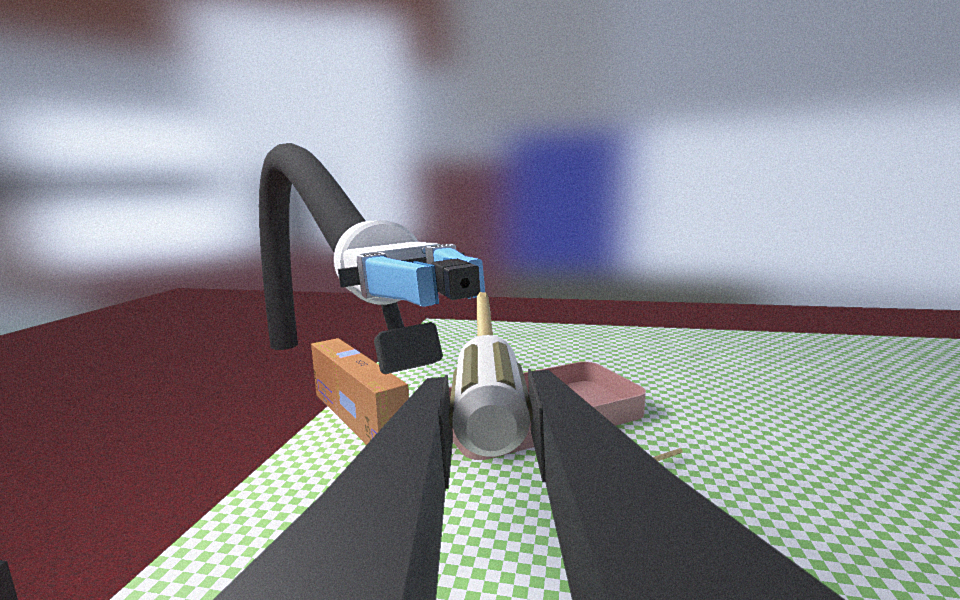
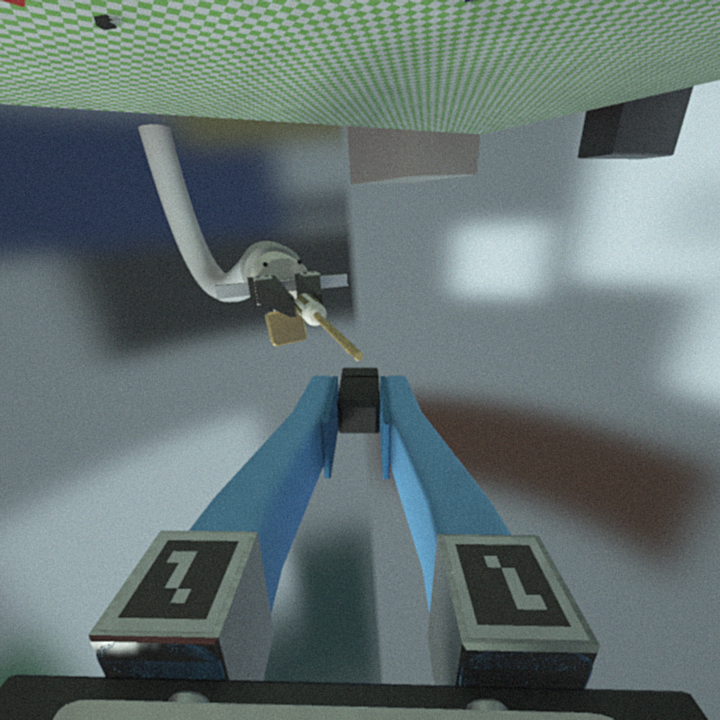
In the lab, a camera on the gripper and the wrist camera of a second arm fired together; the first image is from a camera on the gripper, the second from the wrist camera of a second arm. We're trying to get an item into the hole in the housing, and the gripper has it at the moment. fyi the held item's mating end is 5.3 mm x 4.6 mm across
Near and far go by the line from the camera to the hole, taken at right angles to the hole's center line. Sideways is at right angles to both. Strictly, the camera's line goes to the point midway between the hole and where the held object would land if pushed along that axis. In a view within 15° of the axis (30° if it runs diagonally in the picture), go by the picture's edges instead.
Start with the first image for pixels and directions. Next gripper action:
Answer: Swing the item's back end 11° toward the top of the picture and 21° further from the camera, pivoting on its leading end. Turn it 6° anticlockwise, as seen from its back end. Shift the item 2.2 mm toward the top of the picture. Then push it straight in.
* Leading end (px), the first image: (482, 297)
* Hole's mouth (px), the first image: (465, 283)
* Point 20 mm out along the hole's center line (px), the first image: (481, 291)
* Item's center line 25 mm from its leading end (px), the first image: (483, 310)
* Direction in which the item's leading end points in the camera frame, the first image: [-0.01, -0.23, 0.97]
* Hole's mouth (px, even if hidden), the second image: (360, 382)
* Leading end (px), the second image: (359, 356)
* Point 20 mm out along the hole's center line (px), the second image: (361, 362)
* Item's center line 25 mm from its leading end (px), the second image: (342, 340)
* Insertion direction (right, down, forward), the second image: [-0.02, 0.44, -0.90]
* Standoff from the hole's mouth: 22.7 mm
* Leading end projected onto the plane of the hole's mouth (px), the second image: (358, 378)
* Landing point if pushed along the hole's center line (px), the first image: (463, 287)
